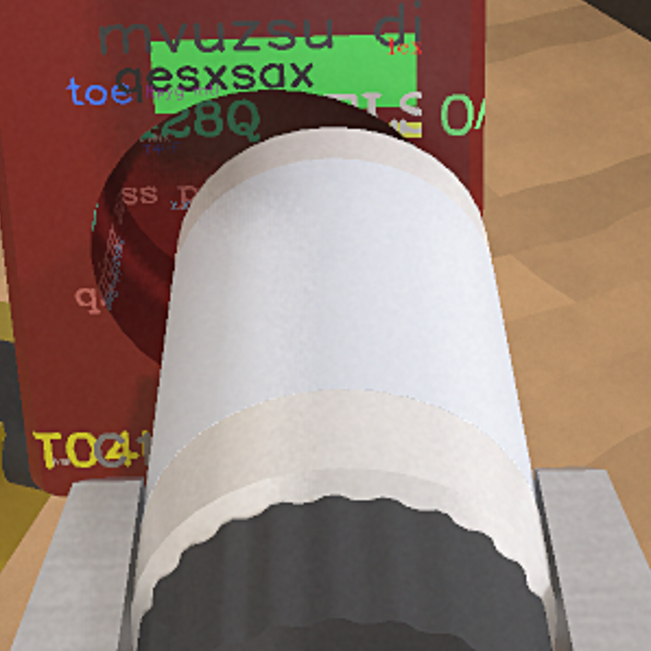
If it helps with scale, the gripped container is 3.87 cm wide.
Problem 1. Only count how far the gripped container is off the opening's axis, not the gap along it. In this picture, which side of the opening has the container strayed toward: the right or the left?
It has strayed toward the right.

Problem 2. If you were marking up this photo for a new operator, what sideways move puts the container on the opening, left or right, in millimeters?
Left, 7 mm

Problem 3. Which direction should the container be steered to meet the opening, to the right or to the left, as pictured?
It should be steered to the left.

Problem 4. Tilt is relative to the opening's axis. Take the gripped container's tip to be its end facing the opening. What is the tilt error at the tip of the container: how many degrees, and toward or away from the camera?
2° toward the camera

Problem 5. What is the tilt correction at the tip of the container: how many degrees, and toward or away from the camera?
2° away from the camera

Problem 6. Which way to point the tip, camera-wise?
Away from the camera.

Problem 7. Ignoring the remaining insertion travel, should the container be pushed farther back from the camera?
Yes.

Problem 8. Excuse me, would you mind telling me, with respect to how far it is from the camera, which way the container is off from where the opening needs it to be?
Too near the camera

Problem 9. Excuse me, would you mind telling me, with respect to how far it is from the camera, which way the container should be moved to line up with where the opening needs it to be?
Farther from the camera
